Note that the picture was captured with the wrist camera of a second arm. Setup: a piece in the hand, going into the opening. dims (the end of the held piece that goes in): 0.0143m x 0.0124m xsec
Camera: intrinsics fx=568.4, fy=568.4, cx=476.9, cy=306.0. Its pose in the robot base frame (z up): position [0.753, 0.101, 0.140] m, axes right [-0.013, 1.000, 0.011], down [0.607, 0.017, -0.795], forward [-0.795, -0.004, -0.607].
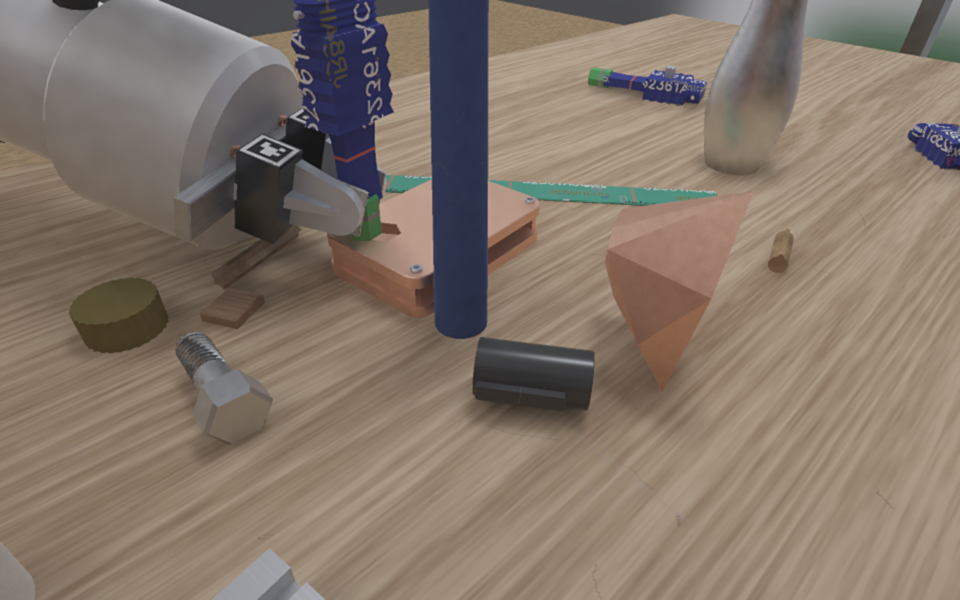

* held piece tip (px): [365, 233]
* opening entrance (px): [382, 231]
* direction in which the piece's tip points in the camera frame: [-0.01, 0.79, 0.61]
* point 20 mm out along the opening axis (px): [377, 187]
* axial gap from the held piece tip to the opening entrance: 0 mm
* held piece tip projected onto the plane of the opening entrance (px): [365, 233]
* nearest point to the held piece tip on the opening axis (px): [381, 231]

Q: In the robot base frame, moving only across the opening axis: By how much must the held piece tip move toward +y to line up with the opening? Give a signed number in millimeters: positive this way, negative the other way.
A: 7

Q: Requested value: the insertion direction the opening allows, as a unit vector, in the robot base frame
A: [0.00, 0.00, -1.00]

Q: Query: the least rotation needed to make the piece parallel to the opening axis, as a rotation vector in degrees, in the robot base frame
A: [0, 0, 0]

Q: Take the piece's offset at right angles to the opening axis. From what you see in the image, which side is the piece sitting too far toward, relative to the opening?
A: The left

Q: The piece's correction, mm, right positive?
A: 7 mm

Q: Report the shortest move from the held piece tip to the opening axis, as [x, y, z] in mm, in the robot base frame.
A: [-2.1, 6.7, 0.0]

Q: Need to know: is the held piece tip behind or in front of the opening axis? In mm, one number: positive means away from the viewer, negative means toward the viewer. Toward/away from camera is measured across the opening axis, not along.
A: -1

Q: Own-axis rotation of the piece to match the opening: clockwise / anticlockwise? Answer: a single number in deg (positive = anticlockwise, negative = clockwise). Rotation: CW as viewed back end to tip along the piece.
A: -6

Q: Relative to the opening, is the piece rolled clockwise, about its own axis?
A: no
